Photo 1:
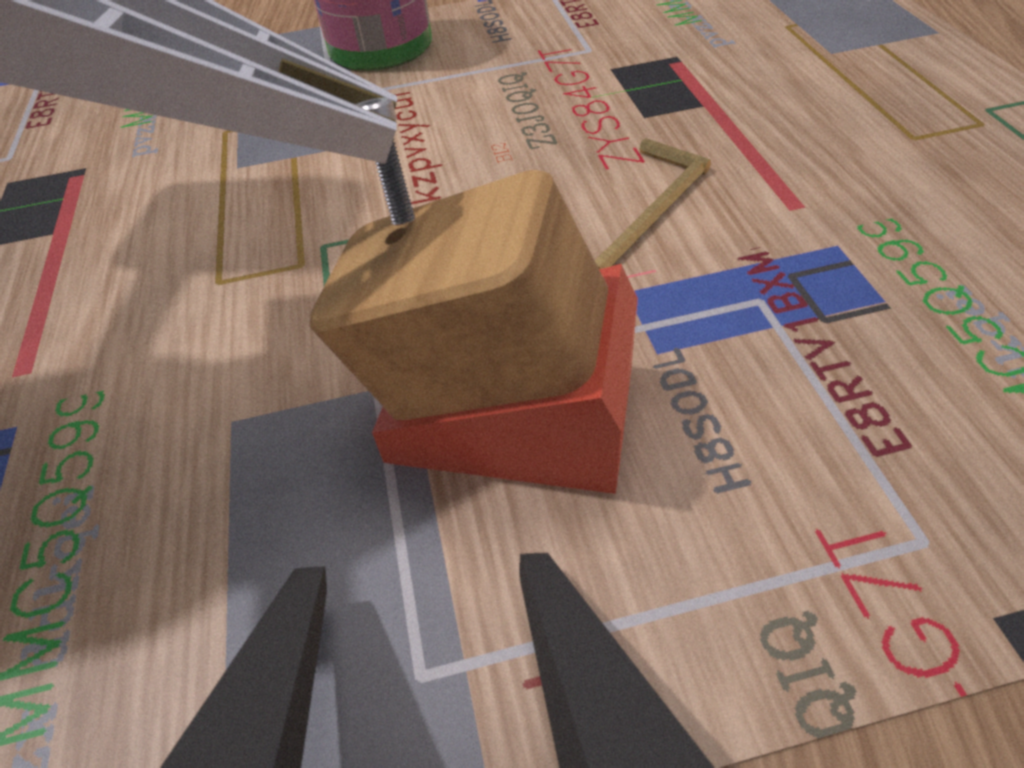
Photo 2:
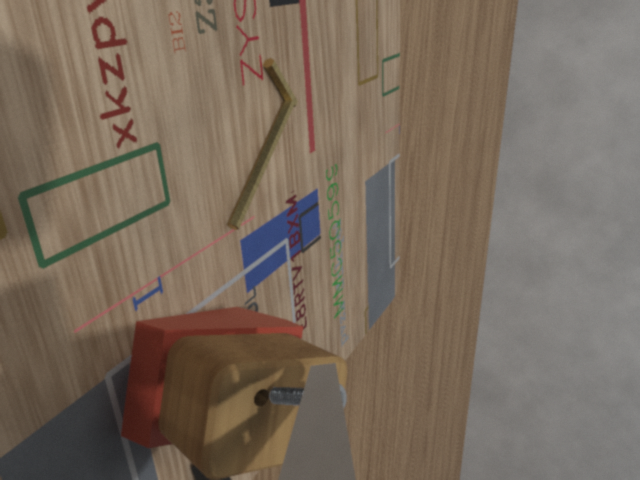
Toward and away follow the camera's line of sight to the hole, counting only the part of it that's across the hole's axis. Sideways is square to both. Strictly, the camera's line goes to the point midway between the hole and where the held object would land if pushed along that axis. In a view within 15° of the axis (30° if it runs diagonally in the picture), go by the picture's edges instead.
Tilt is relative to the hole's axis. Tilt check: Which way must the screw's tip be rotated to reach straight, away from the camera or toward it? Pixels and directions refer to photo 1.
The tip must be rotated 6° away from the camera.
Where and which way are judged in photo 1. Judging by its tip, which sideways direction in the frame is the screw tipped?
Left
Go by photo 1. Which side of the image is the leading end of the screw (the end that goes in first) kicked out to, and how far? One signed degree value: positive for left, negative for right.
19°
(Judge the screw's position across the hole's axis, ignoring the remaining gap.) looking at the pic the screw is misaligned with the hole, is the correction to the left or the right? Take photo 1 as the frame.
to the left
